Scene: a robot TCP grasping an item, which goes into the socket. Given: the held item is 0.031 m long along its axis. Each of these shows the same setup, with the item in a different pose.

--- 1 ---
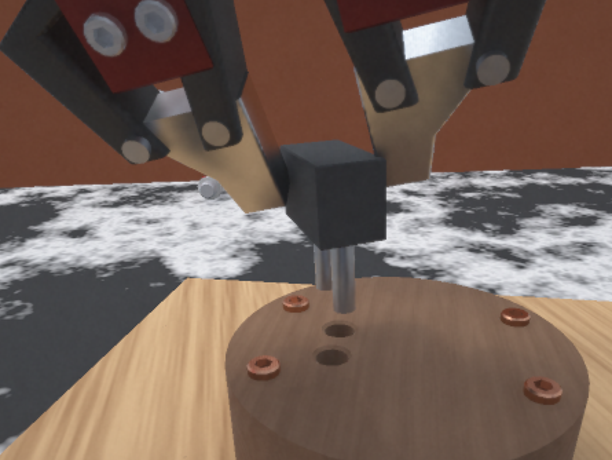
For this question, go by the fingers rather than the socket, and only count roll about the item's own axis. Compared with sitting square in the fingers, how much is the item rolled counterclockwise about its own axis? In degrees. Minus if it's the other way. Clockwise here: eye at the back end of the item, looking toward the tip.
28
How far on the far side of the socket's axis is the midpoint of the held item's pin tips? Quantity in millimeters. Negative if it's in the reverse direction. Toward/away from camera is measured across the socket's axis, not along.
0.0

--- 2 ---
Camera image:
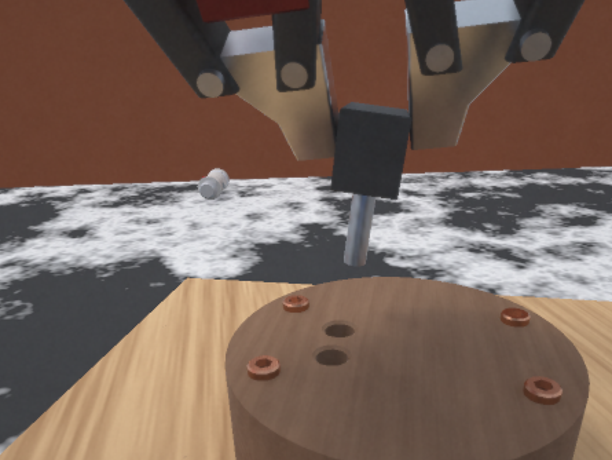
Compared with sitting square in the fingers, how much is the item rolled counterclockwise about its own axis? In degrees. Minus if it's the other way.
0
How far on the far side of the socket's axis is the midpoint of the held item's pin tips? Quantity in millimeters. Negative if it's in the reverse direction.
8.2
